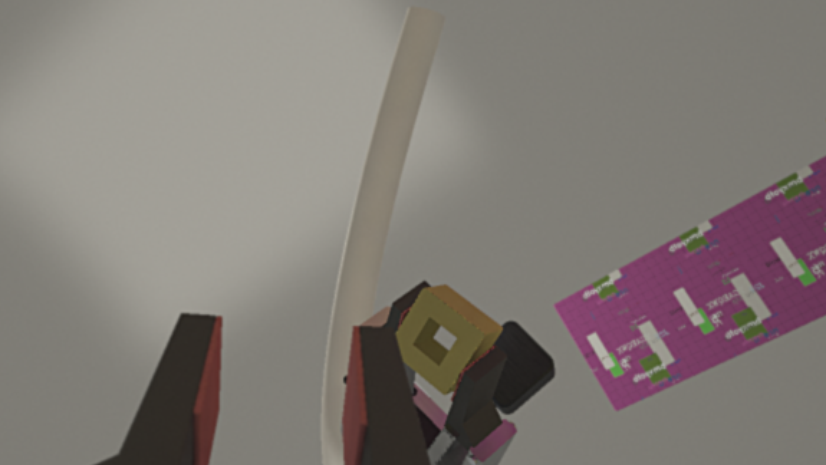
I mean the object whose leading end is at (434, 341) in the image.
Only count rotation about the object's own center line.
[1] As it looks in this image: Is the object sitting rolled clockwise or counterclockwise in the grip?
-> counterclockwise
